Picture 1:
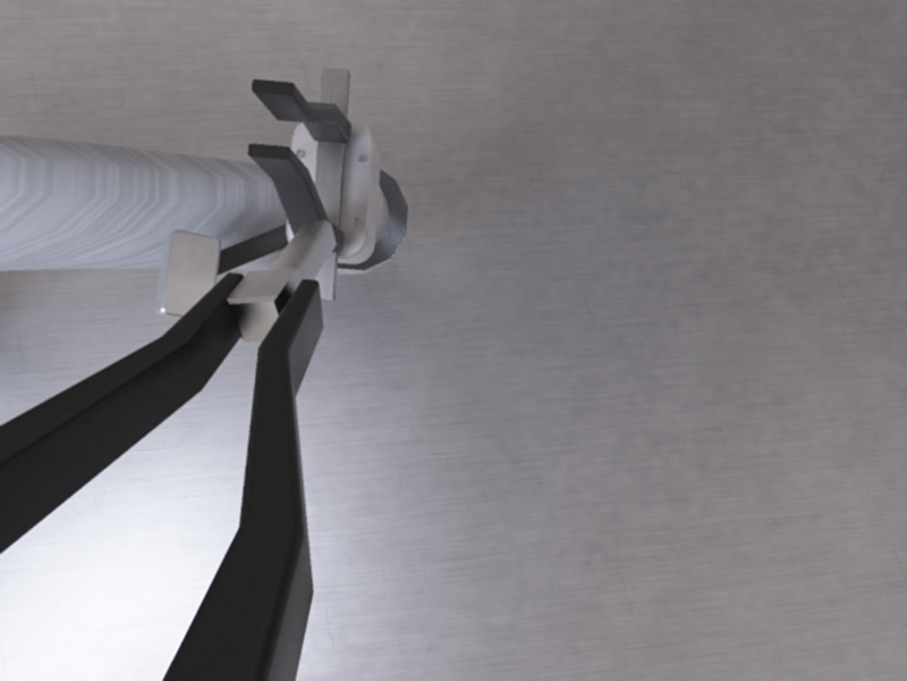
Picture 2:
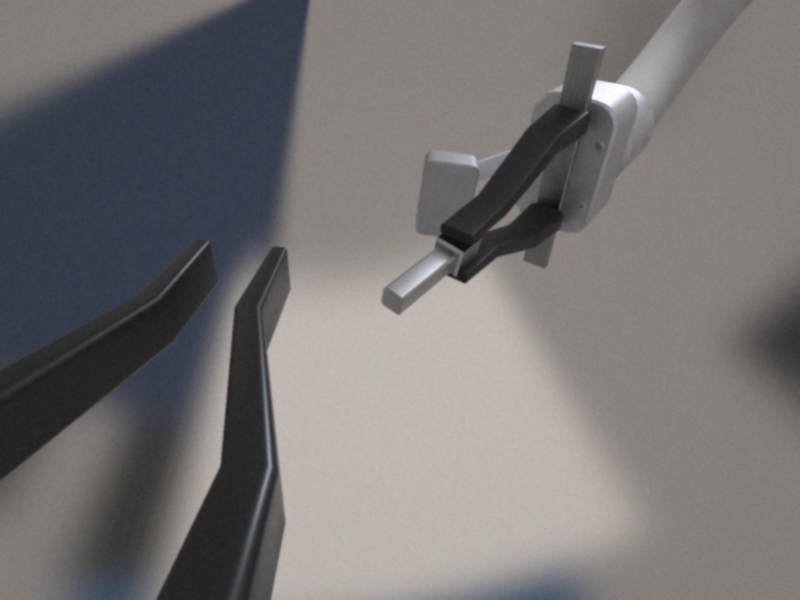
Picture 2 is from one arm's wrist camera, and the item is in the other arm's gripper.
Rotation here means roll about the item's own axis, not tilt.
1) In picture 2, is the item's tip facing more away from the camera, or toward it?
Toward
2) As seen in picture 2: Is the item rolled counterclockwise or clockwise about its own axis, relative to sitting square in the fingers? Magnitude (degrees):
9° clockwise
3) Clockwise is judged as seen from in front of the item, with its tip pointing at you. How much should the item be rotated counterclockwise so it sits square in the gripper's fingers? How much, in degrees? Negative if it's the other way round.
+9
